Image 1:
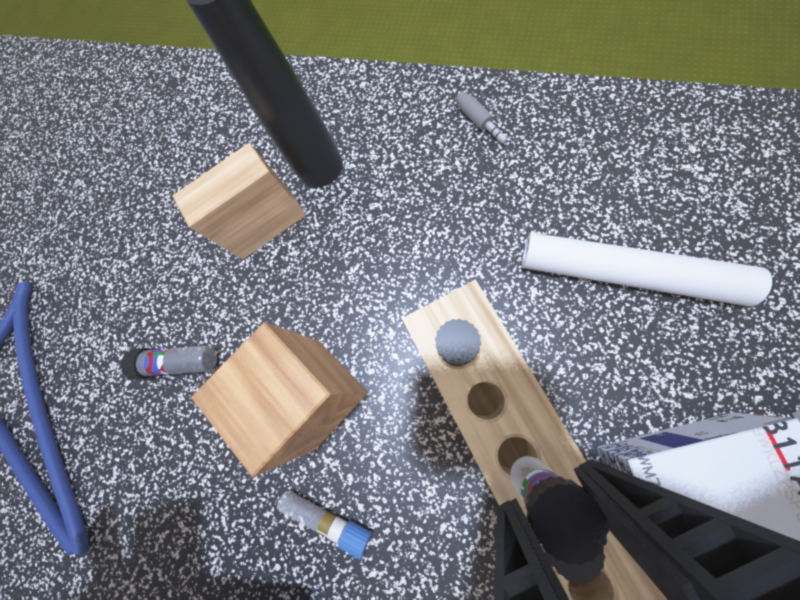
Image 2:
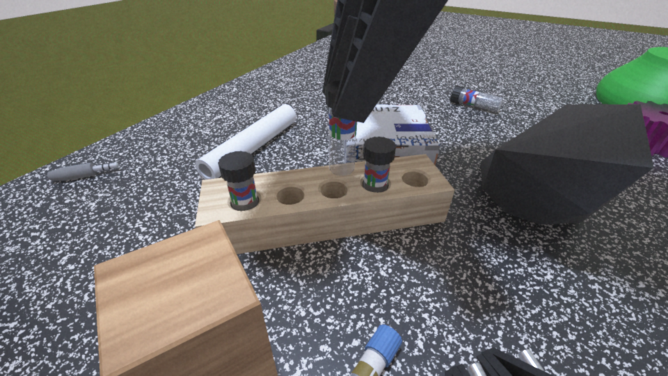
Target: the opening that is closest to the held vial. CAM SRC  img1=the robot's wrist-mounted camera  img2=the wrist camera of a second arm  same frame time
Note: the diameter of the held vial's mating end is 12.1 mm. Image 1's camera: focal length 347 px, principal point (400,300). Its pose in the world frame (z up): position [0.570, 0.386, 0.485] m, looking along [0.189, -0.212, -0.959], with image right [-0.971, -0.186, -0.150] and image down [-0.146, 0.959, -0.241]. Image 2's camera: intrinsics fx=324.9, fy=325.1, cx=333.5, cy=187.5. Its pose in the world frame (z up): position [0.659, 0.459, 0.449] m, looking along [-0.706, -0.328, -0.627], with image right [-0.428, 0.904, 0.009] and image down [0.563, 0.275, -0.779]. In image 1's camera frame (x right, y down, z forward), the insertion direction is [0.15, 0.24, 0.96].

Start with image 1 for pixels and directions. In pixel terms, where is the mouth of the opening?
(517,457)

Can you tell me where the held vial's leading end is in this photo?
(529,476)

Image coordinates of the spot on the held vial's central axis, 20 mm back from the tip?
(545,494)

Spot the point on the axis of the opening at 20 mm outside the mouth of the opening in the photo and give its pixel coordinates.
(529,470)

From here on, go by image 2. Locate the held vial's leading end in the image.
(341,169)

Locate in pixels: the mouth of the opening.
(333,188)

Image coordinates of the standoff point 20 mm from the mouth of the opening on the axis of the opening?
(334,154)

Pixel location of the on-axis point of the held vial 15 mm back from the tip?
(342,142)

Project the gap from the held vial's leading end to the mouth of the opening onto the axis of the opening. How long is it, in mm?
11.4 mm

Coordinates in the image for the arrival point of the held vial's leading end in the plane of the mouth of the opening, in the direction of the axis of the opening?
(341,187)

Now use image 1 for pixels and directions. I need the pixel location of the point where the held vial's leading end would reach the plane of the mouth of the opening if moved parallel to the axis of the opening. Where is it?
(522,468)

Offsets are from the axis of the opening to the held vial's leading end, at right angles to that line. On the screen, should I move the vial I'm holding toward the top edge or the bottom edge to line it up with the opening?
top

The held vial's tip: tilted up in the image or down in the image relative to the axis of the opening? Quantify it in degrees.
0 degrees

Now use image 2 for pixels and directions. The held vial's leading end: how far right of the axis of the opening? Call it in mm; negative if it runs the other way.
3.6

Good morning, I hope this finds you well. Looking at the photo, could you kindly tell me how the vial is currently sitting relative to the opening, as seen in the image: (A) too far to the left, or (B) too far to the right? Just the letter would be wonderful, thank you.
B
